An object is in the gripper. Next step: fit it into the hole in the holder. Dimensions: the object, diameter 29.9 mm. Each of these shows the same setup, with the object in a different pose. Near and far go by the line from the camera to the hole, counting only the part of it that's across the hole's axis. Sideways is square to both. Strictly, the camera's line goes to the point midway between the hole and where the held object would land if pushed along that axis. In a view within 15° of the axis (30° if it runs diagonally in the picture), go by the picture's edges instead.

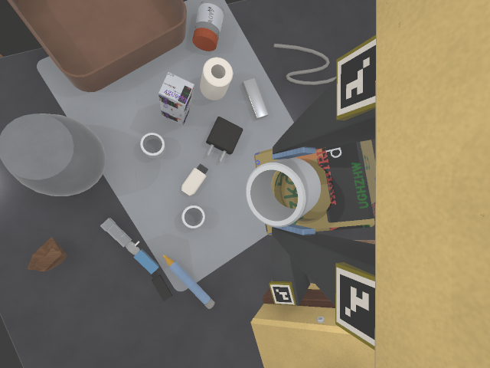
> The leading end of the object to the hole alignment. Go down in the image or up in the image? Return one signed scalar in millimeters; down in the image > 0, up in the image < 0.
3.2

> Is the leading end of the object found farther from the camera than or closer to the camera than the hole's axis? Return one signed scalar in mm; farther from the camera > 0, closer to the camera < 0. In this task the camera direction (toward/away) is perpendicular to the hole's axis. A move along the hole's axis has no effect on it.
-0.6

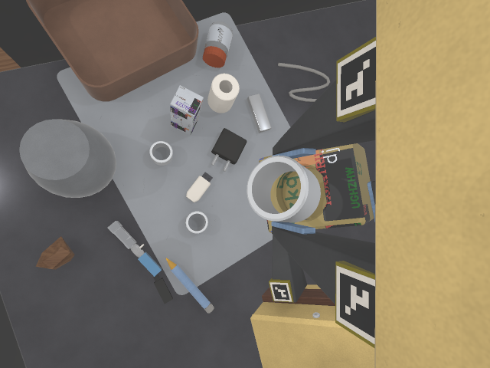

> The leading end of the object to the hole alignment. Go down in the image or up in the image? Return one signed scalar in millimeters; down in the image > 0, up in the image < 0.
-0.4

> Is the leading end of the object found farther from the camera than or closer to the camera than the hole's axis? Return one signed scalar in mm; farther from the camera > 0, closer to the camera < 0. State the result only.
-6.4

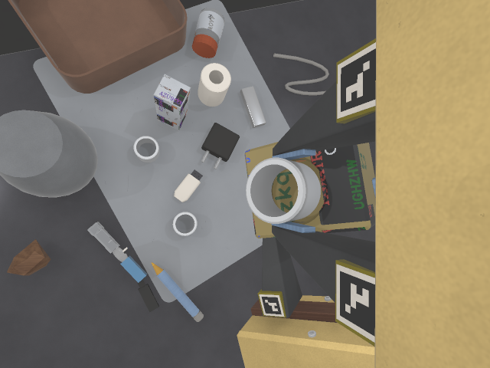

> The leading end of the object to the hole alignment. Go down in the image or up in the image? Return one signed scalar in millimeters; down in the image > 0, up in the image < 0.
0.0

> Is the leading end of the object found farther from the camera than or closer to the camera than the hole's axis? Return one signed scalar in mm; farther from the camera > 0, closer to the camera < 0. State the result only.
0.0

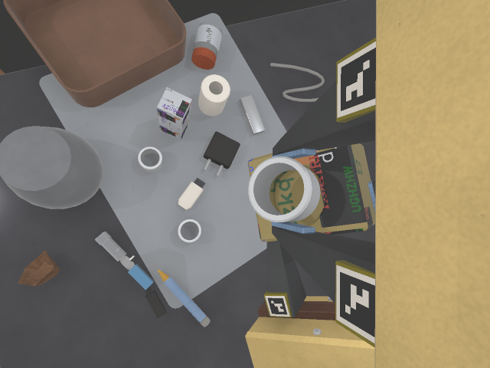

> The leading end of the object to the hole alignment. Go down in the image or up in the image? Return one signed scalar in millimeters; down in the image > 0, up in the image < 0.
2.1

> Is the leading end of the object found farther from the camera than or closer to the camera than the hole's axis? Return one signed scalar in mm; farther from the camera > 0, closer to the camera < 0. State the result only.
-2.3

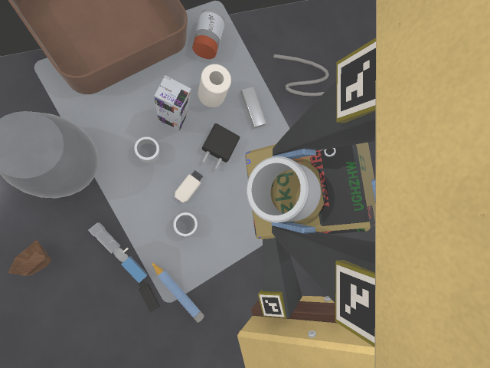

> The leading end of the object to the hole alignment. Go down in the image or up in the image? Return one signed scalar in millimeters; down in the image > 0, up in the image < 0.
0.0

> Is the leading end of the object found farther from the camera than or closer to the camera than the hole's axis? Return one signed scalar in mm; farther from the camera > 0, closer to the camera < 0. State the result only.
-0.1

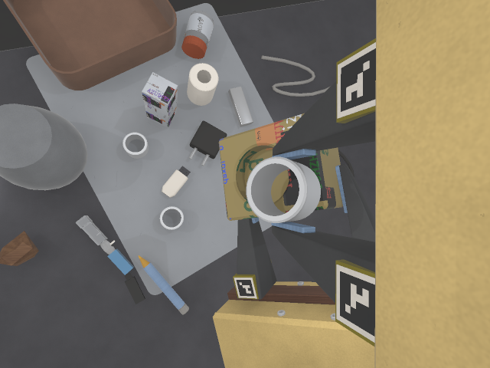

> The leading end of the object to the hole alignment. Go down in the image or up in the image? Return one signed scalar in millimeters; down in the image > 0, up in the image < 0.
-6.9

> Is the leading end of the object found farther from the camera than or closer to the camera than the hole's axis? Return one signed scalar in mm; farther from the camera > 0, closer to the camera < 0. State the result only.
-20.3

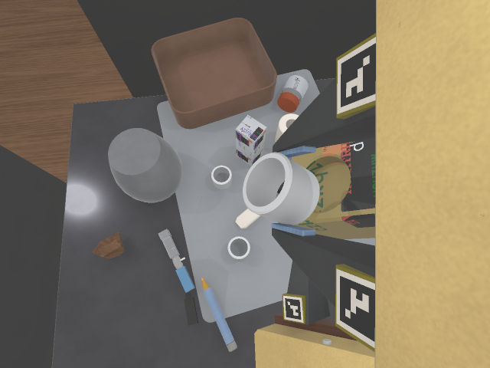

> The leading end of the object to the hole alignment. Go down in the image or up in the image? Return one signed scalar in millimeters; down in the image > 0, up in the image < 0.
-13.6

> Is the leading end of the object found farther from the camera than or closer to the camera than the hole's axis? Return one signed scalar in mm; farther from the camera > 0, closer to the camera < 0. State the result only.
-7.6

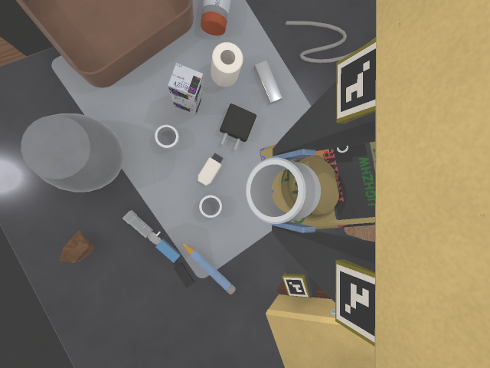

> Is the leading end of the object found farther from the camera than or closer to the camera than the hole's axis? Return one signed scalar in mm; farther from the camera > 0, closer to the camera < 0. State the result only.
3.7
